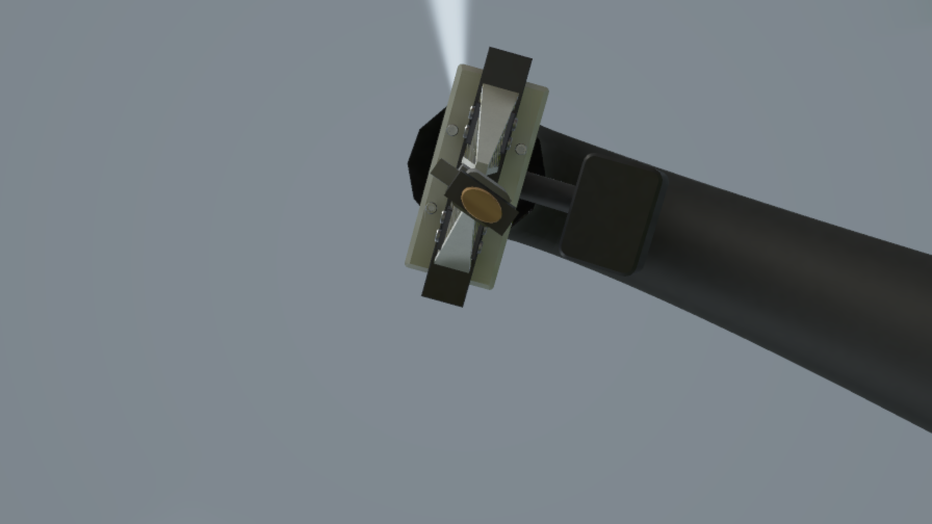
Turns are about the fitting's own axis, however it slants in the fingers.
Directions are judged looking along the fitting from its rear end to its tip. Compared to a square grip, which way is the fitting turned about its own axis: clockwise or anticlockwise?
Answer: Anticlockwise
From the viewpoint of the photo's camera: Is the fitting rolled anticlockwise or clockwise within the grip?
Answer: Clockwise
